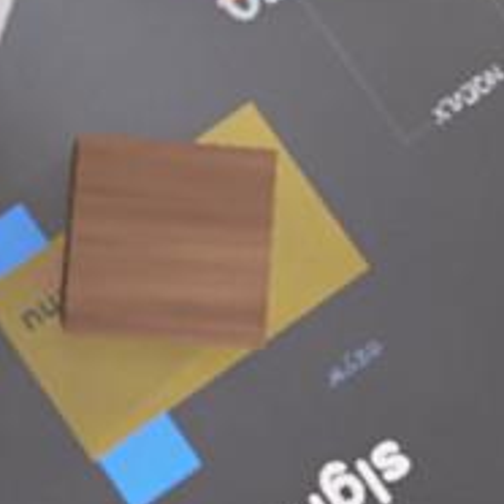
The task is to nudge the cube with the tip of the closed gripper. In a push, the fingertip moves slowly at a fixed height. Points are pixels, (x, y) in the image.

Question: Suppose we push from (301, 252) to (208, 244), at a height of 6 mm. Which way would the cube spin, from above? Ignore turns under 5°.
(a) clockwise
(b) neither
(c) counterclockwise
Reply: b
